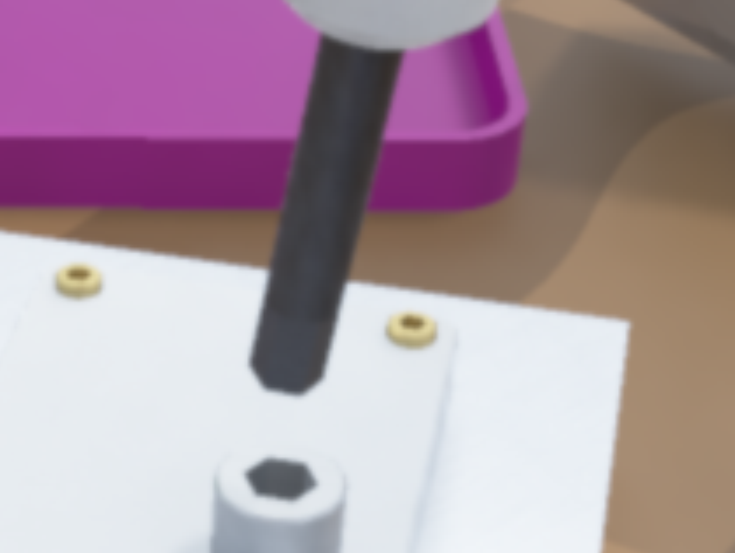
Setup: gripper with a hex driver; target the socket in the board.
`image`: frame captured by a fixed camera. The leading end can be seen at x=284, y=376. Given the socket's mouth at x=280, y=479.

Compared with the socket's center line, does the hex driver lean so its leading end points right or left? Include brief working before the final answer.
Leading end at x=284, y=376
30 mm back along its center line: x=342, y=128
If it were straight, that would be at x=303, y=112
The difference has a component of 40.2 px right
At about 10.87 px/mm, that's 40.2 / 10.87 = 3.7 mm
Its rear end leans asin(3.7 / 30) = 7° that way, so its leading end points left
Answer: left
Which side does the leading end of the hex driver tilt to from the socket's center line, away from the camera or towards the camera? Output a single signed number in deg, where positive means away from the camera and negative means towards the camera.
4
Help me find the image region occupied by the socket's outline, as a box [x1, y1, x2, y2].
[243, 456, 318, 501]
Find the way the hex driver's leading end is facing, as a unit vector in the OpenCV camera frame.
[-0.11, 0.77, 0.63]
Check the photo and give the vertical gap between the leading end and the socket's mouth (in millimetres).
12.3 mm
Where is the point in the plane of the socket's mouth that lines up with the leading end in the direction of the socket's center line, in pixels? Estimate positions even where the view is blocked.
x=277, y=473
